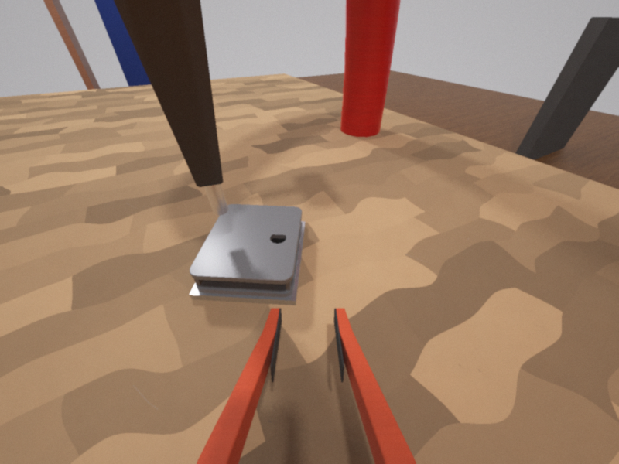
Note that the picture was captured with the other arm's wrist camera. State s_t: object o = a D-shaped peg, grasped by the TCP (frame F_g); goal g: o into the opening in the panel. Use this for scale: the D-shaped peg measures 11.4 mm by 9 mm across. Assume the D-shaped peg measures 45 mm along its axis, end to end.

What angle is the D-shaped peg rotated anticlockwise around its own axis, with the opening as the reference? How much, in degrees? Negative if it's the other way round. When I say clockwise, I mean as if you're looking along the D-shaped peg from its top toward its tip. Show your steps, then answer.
Across its tip, its midline runs from [213, 212] to [228, 209]
Matched to the opening, that would run from [213, 210] to [228, 210]
So it's rolled about 23° anticlockwise
Answer: 23

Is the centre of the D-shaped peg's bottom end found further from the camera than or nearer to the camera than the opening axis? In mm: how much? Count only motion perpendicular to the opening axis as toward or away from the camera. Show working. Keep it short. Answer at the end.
Tip at [221, 210], opening at [278, 237]
Gap along the axis ≈ 23.1 mm
Pushed straight in, it lands at [227, 233]
Its miss has a component of 13.0 px further from the camera
Scale that way ≈ 0.79 px/mm
Offset = 13.0 / 0.79 = 16.5 mm
Answer: further, 16.5 mm
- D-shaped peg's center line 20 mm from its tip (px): [213, 188]
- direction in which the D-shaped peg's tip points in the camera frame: [0.03, 0.74, 0.68]
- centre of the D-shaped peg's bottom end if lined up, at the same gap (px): [275, 214]
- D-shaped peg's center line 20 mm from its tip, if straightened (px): [215, 187]
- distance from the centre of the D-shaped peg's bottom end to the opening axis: 42.3 mm
